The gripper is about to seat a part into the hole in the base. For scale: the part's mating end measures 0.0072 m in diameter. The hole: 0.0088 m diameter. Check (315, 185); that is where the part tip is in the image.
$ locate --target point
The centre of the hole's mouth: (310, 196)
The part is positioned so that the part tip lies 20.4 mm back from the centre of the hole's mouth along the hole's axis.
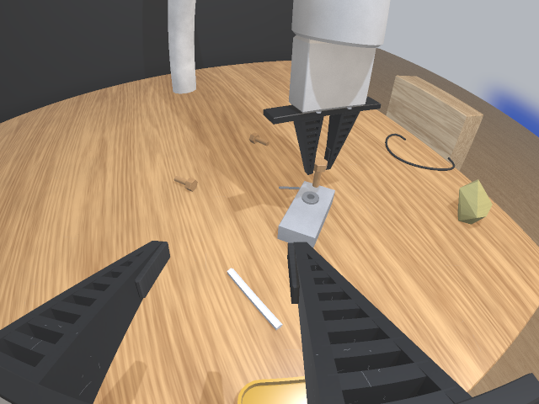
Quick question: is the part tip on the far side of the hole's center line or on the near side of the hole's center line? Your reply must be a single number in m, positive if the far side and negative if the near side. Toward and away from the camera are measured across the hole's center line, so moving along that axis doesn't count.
-0.004

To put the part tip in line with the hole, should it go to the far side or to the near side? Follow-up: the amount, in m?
Far side, 0.004 m

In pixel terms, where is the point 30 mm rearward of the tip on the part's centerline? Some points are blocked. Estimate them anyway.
(319, 162)

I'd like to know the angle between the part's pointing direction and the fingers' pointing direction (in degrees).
0°

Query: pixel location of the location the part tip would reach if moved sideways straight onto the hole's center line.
(313, 182)

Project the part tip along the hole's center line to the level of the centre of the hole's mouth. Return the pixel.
(313, 199)

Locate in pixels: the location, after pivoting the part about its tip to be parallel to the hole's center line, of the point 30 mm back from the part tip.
(319, 162)
